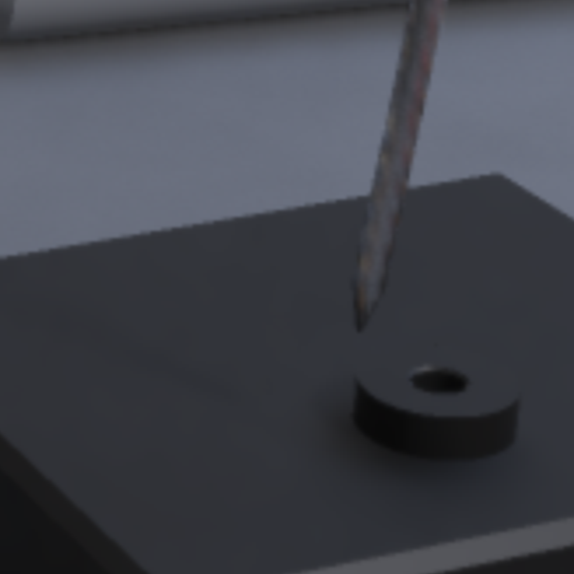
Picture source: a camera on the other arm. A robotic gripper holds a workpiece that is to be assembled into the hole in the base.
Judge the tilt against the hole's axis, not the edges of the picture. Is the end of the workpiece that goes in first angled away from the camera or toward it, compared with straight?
toward

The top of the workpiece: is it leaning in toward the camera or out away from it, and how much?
Out away from the camera, 7 degrees

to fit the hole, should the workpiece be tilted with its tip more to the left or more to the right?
right

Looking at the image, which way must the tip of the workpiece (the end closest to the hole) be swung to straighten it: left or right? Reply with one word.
right

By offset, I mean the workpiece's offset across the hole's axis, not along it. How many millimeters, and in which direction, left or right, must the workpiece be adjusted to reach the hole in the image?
6.6 mm, right

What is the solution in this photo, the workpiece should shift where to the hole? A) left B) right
B

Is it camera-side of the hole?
Yes.
